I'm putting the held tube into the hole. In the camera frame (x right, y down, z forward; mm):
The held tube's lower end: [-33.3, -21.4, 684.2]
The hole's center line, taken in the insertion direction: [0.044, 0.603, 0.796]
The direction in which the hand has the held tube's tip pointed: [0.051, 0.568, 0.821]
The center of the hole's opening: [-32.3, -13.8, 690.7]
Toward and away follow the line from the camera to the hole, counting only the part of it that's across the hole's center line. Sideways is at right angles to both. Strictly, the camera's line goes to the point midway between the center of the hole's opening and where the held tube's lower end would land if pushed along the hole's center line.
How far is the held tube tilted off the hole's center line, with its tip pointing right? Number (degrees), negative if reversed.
1

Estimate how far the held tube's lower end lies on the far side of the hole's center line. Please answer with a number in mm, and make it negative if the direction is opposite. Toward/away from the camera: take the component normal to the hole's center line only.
2.2

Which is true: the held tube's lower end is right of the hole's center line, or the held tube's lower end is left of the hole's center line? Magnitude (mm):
left, 0.4 mm

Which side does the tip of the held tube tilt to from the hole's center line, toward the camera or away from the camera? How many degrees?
away, 2°
